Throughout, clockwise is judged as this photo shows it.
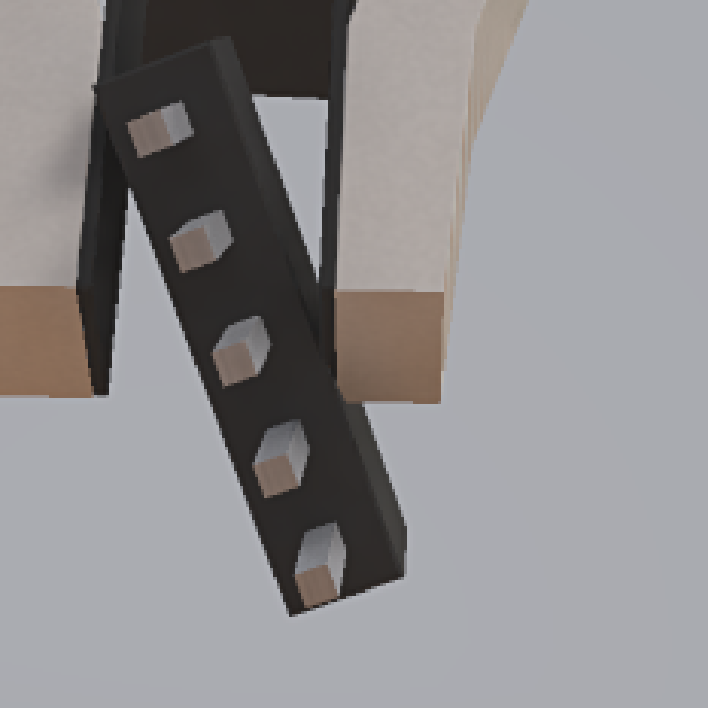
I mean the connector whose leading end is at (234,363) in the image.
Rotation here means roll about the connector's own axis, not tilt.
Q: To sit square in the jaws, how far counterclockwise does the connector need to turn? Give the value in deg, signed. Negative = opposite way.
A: -21
